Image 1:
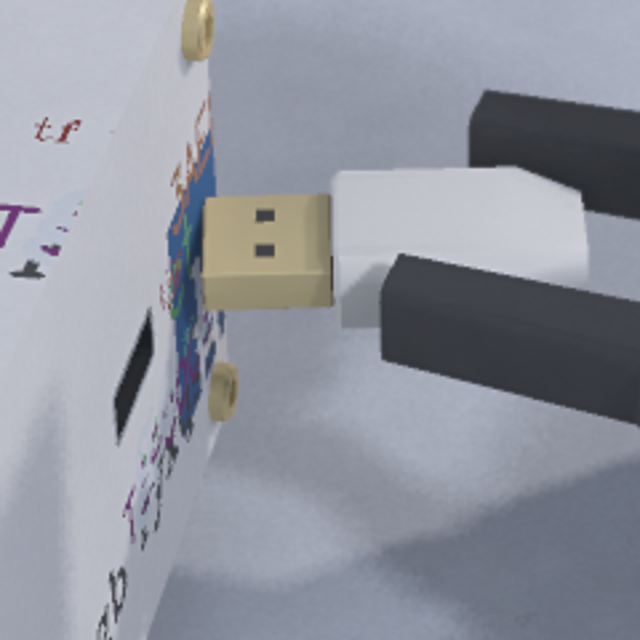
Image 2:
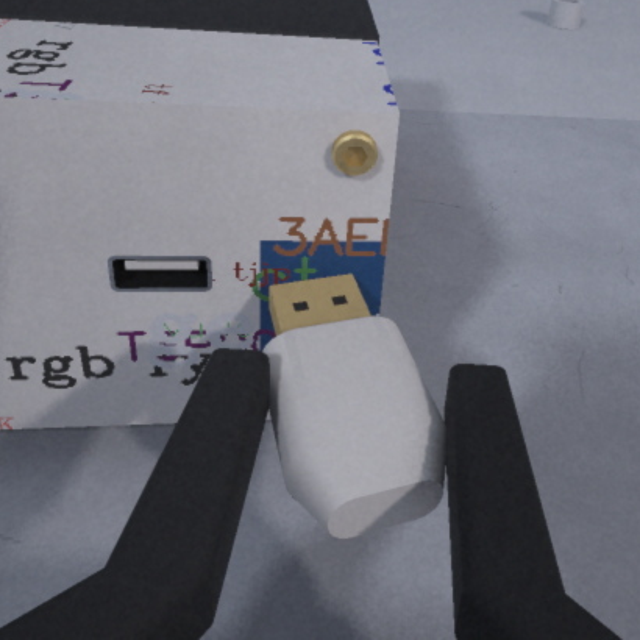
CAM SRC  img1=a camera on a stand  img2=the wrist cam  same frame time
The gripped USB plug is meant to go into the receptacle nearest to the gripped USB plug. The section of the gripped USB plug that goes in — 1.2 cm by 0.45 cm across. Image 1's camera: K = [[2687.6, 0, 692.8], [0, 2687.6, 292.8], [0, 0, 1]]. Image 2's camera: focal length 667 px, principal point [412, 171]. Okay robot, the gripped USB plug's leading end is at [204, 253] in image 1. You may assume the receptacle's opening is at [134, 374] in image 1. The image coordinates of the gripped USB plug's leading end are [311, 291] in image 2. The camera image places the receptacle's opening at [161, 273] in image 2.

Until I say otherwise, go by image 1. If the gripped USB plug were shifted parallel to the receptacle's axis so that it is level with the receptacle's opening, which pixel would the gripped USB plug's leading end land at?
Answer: [190, 252]

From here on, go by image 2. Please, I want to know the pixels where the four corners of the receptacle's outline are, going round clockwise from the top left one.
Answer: [111, 259], [206, 259], [208, 287], [115, 288]

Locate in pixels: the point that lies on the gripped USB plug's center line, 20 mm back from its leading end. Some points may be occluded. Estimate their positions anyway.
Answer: [346, 393]

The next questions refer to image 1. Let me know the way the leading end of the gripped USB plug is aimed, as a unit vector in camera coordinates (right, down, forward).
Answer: [-0.99, 0.03, -0.12]

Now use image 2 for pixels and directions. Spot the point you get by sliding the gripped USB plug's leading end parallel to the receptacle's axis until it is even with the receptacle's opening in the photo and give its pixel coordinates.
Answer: [311, 285]

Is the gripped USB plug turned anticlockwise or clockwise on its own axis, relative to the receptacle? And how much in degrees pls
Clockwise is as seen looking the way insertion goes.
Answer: 1 degree anticlockwise

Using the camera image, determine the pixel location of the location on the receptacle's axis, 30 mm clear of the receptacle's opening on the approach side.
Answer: [102, 455]

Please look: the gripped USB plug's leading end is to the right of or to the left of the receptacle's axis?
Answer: right

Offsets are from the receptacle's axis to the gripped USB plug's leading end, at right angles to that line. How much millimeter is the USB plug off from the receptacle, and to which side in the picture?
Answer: 21 mm to the right

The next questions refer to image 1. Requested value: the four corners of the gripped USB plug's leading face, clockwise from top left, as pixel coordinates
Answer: [204, 195], [207, 232], [204, 312], [201, 275]

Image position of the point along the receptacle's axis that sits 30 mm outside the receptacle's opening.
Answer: [473, 409]

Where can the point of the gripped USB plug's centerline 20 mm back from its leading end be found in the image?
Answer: [418, 247]

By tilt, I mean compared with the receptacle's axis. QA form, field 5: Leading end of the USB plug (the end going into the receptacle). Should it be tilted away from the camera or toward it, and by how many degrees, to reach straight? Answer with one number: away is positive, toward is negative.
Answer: 9°
